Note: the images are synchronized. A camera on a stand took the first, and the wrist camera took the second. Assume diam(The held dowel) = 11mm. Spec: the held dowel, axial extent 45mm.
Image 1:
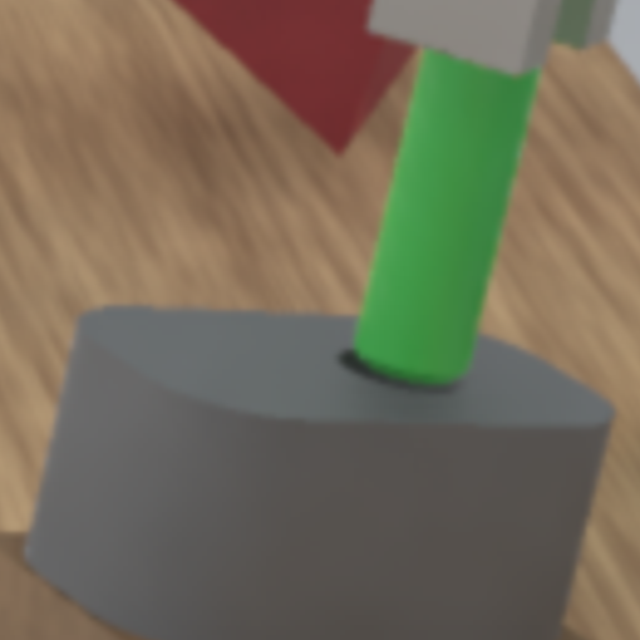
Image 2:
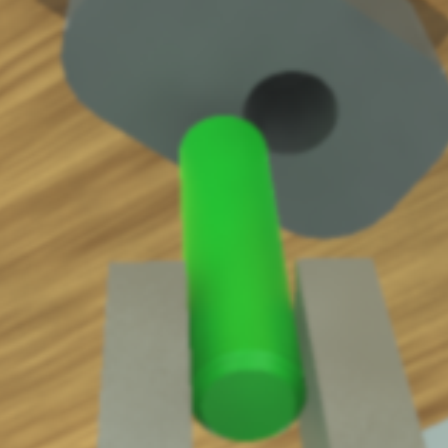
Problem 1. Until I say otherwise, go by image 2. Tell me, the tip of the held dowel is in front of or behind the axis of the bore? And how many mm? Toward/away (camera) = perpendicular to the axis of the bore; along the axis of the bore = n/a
Behind, 2 mm

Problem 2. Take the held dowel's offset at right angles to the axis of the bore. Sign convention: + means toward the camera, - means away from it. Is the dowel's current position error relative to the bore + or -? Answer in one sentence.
The error is -.

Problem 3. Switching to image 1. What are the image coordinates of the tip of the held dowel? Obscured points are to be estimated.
[408, 367]

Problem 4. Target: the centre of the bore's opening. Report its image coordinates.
[400, 371]

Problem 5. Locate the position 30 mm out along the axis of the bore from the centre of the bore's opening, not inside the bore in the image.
[472, 73]

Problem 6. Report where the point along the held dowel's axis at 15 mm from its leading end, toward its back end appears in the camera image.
[444, 217]

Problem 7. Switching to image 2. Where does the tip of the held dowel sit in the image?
[222, 149]

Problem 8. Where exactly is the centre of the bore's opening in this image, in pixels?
[290, 113]

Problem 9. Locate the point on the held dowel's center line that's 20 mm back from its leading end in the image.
[232, 242]

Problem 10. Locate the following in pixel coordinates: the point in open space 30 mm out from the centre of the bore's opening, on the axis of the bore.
[320, 253]

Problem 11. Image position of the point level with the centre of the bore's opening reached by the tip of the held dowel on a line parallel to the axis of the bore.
[221, 136]

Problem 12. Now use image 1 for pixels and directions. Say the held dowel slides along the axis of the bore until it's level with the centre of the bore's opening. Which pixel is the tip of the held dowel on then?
[401, 398]
